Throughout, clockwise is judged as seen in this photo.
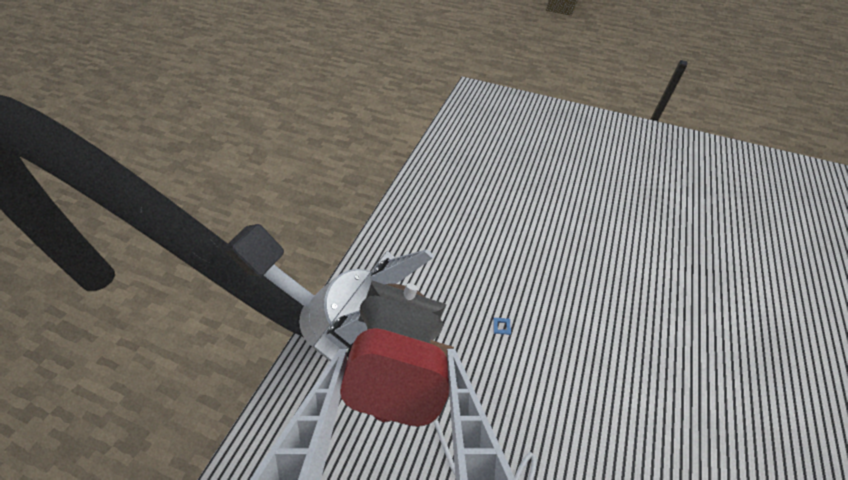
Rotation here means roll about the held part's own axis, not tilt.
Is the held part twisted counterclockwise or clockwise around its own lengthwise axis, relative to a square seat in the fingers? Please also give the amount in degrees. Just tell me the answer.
clockwise, 20 degrees
